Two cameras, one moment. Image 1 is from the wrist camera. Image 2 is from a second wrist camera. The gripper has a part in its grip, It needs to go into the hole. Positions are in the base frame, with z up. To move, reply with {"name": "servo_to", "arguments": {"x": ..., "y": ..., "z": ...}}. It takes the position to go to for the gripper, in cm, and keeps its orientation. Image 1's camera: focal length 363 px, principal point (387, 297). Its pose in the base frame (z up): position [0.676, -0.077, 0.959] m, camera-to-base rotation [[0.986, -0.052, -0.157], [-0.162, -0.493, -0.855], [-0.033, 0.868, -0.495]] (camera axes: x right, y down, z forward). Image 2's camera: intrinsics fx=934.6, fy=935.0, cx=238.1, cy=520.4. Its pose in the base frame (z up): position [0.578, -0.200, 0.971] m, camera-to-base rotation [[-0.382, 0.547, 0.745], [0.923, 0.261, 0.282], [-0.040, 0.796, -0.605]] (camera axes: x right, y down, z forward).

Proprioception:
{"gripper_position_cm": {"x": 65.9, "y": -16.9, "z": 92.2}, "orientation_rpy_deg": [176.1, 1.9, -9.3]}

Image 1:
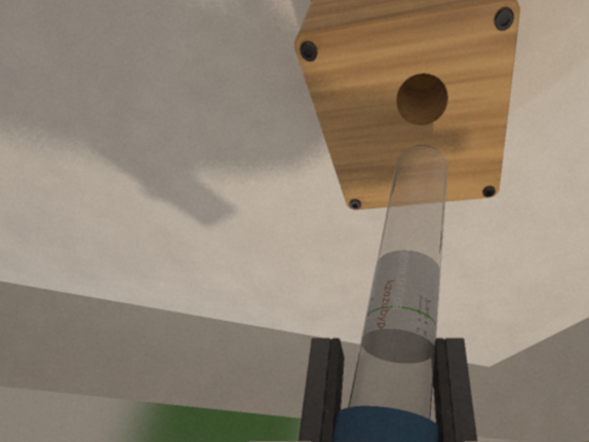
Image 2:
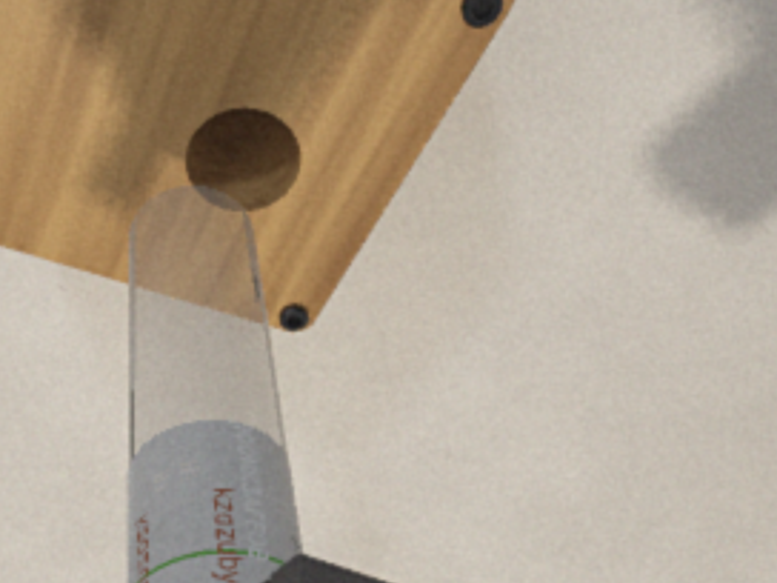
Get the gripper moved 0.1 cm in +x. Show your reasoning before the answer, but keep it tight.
Now at {"x": 65.9, "y": -16.9, "z": 92.2}
Move by {"x": 0.1, "y": 0.0, "z": 0.0}
x: 65.9 + 0.1 = 66.0
y: -16.9 + 0.0 = -16.9
z: 92.2 + 0.0 = 92.2
=> {"name": "servo_to", "arguments": {"x": 66.0, "y": -16.9, "z": 92.2}}
